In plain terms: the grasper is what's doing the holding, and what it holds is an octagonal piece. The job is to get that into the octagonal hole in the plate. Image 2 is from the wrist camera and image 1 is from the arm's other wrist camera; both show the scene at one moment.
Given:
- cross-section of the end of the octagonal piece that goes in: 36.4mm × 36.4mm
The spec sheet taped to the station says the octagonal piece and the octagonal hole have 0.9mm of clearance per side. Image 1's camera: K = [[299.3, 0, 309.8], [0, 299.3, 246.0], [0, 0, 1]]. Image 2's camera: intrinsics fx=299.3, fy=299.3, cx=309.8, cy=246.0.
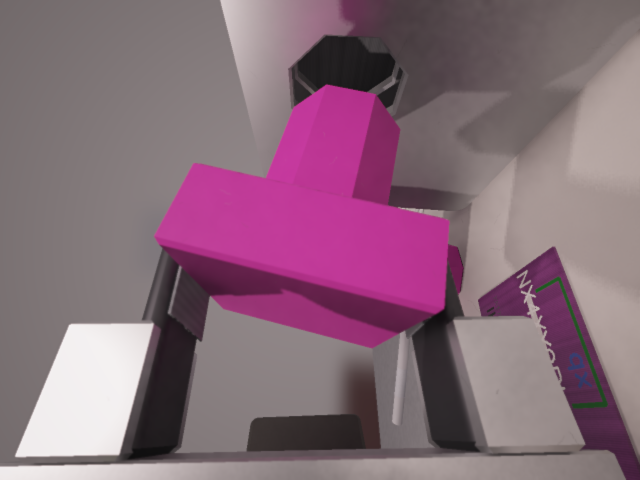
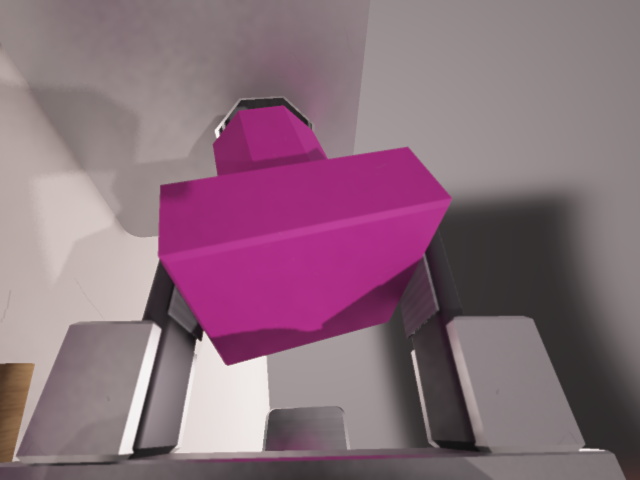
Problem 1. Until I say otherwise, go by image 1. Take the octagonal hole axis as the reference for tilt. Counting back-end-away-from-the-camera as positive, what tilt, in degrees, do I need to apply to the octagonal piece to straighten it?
4 degrees
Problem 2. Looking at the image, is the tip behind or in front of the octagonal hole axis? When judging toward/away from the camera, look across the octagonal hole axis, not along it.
Behind
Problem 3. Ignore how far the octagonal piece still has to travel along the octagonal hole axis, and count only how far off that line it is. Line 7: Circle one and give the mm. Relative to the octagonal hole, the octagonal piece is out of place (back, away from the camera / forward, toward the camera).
Back, away from the camera, 4.8 mm
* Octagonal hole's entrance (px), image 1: (345,93)
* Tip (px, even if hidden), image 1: (344,132)
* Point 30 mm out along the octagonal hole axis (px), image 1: (342,161)
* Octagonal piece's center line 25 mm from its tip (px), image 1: (328,188)
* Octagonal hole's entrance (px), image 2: (267,146)
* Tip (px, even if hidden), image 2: (265,153)
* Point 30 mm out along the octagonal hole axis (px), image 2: (269,189)
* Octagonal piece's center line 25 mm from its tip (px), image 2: (279,196)
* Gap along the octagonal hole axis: 13.8 mm
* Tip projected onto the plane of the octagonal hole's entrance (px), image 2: (265,135)
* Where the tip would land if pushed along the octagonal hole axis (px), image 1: (345,104)
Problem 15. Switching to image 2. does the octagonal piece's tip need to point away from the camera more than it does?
yes
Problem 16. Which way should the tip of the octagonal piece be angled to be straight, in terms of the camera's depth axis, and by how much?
Away from the camera, 3°
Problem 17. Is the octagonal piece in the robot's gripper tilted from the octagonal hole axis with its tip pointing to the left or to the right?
Left
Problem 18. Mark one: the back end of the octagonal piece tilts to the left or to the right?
right
